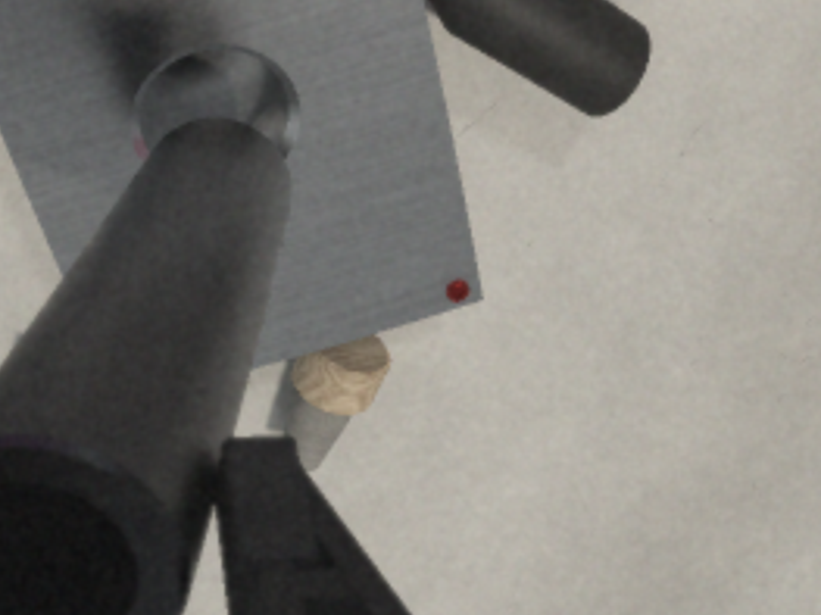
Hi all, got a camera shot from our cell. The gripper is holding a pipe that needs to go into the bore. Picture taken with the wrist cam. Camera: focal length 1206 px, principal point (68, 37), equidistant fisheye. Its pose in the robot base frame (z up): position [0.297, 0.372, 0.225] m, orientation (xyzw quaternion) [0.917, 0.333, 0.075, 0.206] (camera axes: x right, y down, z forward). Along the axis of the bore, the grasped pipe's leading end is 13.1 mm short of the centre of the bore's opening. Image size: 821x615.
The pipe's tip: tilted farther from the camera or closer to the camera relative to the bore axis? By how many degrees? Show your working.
Tip at (216, 191)
50 mm back along its center line: (172, 288)
If it were straight, that would be at (249, 363)
The difference has a component of 75.6 px closer to the camera
At about 4.99 px/mm, that's 75.6 / 4.99 = 15.2 mm
Its rear end leans asin(15.2 / 50) = 18° that way, so its tip points farther from the camera
=> farther, 18°
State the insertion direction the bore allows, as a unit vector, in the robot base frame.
[0.00, 0.00, -1.00]
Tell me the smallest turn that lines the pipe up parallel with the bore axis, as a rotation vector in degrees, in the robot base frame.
[2, 21, 0]
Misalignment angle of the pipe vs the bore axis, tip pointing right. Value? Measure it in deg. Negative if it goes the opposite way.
+11
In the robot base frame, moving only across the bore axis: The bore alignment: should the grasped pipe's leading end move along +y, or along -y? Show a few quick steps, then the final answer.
Move right ≈ 2.5 mm, along [0.60, 0.80, 0.00]
Move farther from the camera ≈ -7.3 mm, along [0.80, -0.60, 0.00]
y: 2.5 × 0.8 + -7.3 × -0.6 = 6.4 mm
=> +y
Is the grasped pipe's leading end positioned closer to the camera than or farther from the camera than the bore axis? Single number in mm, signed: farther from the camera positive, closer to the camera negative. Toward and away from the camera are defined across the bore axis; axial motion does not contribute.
+7.3
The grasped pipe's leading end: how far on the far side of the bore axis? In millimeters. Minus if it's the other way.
+7.3
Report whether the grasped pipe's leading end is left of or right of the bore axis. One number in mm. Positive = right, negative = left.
-2.5
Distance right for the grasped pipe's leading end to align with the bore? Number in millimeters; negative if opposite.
+2.5
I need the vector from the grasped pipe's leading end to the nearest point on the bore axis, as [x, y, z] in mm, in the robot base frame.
[-4.4, 6.4, 0.0]
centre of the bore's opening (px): (215, 122)
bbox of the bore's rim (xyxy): [140, 53, 290, 186]
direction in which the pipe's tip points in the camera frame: [0.25, -0.17, 0.95]
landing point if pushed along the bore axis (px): (209, 155)
